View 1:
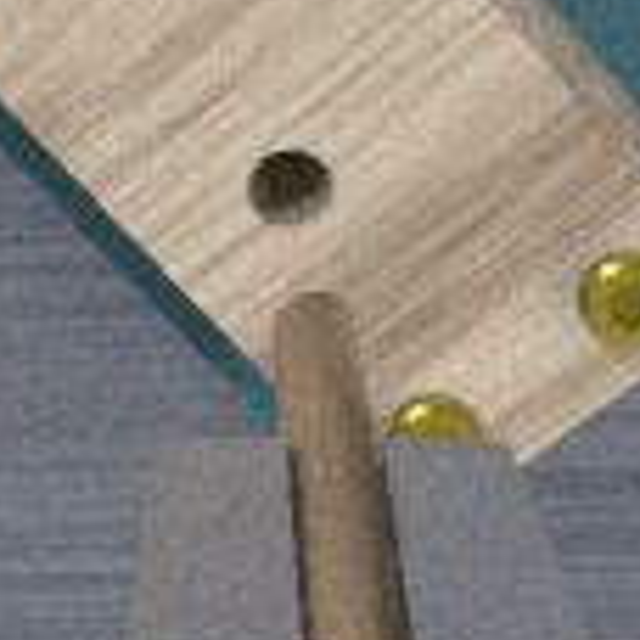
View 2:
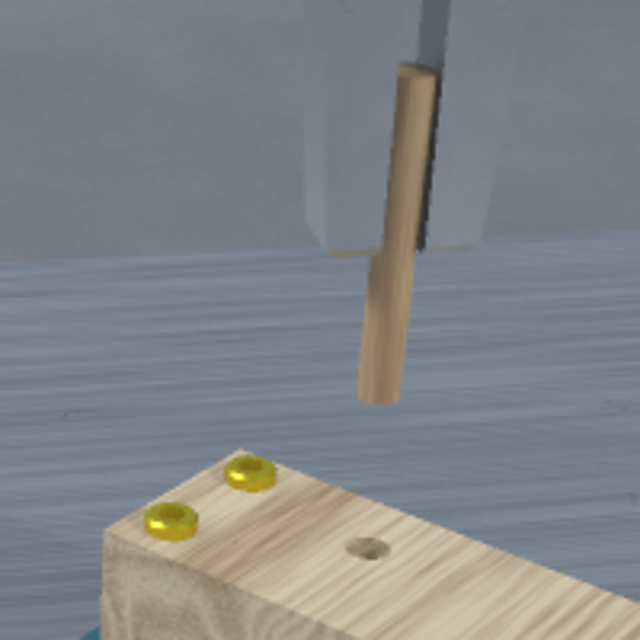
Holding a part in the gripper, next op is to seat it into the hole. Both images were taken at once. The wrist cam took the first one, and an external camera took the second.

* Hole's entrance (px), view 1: (289,190)
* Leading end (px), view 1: (314,330)
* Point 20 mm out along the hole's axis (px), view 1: (304,334)
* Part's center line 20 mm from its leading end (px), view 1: (333,503)
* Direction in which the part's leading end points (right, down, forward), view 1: [0.01, -0.41, 0.91]
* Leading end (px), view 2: (377,394)
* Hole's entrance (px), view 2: (368,546)
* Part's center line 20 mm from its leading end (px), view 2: (396,226)
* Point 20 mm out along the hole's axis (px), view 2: (383,389)
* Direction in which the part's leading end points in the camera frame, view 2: [-0.07, 0.84, 0.53]
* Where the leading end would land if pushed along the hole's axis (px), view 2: (363,546)
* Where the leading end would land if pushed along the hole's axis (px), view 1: (298,191)
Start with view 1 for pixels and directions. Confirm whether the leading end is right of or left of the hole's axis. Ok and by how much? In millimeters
0.6 mm right
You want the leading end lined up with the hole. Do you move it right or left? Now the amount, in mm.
0.6 mm left
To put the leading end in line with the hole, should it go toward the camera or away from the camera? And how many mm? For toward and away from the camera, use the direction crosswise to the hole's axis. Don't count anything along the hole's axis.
0.2 mm toward
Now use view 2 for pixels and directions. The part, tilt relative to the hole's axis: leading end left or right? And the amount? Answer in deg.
1° left
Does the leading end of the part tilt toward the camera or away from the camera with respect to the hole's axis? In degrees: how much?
2° away
